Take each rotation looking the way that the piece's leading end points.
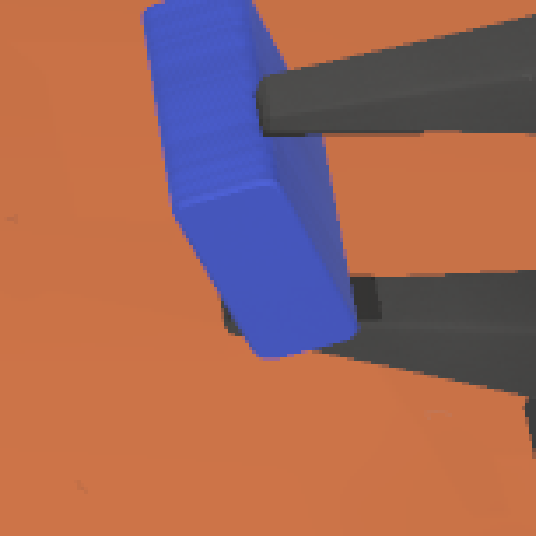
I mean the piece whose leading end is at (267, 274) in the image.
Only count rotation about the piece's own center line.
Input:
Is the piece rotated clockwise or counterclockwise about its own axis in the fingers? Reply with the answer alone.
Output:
clockwise
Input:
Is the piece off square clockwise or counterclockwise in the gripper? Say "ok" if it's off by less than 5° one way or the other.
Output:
clockwise
